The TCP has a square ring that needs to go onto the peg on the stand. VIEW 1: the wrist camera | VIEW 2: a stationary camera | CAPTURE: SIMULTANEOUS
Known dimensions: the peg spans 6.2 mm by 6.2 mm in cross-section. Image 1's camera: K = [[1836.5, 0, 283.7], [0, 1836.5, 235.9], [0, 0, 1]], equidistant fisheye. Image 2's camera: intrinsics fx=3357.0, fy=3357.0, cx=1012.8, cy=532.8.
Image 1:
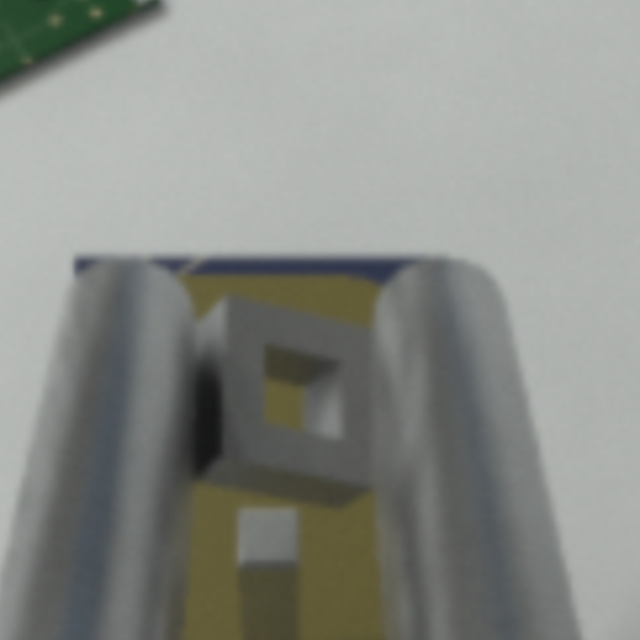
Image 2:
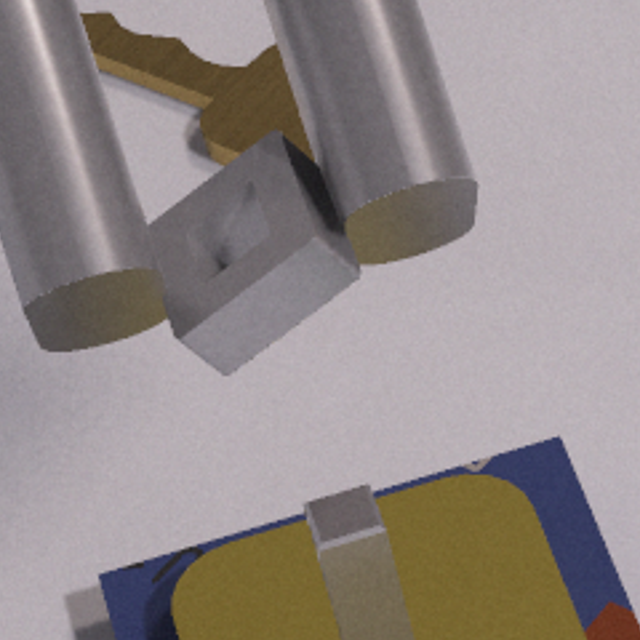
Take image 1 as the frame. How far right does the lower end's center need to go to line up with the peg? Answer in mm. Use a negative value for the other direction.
-0.1
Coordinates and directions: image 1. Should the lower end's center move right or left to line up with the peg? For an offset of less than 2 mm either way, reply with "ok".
ok
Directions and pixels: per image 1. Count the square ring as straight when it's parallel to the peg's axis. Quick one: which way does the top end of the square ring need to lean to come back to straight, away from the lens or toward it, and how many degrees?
Away from the lens, 3°
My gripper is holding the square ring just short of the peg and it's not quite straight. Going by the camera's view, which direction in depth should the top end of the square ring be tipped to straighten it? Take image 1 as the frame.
Away from the camera
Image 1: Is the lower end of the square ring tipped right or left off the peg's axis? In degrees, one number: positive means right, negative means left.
-28
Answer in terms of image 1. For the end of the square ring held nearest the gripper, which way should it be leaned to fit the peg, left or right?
left
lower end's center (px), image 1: [267, 417]
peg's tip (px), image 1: [268, 537]
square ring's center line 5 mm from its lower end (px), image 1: [295, 396]
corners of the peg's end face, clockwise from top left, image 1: [242, 512], [295, 512], [295, 561], [242, 561]
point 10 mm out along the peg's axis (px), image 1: [268, 498]
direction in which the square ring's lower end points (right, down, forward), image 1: [-0.46, 0.43, 0.78]
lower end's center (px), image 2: [275, 273]
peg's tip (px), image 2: [343, 513]
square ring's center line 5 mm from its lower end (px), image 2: [237, 241]
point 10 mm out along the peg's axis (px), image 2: [322, 438]
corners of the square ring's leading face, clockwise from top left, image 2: [190, 269], [324, 168], [365, 277], [226, 381]
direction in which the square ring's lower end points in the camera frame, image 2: [0.47, 0.47, 0.75]
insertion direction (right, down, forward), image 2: [0.03, 0.65, 0.76]
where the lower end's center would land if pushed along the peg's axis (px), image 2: [339, 508]
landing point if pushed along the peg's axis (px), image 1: [270, 543]
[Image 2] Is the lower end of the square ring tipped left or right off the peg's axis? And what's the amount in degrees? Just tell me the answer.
right, 28 degrees
